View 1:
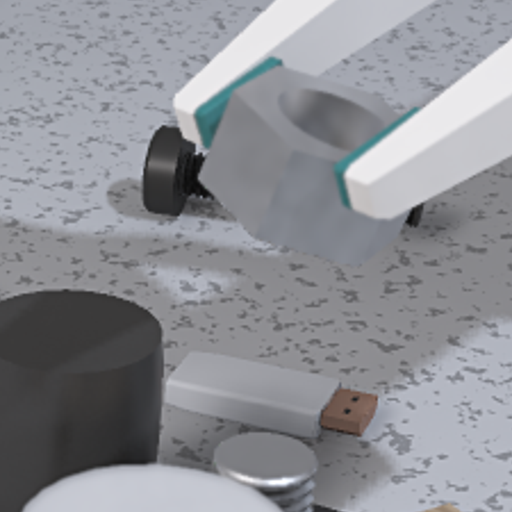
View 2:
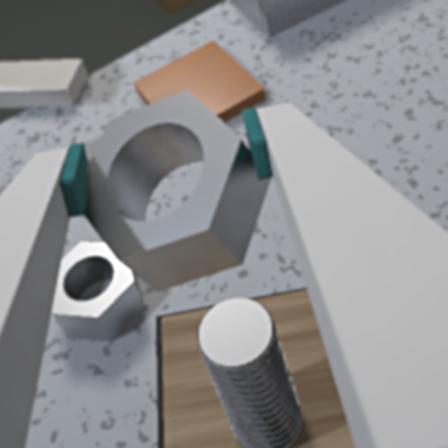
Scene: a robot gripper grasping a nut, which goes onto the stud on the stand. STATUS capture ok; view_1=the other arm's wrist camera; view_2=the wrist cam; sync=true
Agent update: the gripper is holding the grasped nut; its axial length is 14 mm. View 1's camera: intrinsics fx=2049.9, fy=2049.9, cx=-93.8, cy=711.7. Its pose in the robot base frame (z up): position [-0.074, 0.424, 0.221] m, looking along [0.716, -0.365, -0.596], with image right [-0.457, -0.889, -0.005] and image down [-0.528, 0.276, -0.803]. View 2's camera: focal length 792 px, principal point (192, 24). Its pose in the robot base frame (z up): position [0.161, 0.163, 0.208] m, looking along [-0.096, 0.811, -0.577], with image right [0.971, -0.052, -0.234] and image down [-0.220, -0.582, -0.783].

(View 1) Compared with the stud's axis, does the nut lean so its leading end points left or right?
Left
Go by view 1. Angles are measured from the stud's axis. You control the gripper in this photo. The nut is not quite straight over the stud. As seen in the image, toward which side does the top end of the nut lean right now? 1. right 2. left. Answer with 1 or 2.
1
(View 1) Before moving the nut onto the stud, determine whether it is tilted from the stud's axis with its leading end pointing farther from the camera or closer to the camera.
Farther
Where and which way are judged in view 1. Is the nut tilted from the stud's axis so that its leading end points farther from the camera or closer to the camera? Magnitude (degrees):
Farther, 3 degrees
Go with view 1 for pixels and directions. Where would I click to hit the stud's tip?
(265, 455)
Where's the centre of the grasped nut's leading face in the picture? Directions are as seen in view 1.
(297, 209)
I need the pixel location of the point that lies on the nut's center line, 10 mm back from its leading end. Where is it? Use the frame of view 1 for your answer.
(326, 145)
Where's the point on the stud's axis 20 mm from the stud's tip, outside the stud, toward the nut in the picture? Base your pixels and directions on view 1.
(279, 333)
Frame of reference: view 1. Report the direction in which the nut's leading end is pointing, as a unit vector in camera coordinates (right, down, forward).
[-0.27, 0.71, 0.65]
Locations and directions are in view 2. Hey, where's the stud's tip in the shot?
(235, 330)
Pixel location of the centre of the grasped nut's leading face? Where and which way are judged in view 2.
(190, 207)
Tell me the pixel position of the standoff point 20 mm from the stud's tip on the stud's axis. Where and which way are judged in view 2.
(212, 269)
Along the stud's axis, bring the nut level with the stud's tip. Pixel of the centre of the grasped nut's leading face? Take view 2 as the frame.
(237, 335)
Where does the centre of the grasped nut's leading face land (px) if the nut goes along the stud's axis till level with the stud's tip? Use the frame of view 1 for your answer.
(269, 453)
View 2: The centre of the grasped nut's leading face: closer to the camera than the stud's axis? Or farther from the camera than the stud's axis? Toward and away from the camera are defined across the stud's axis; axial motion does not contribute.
Closer
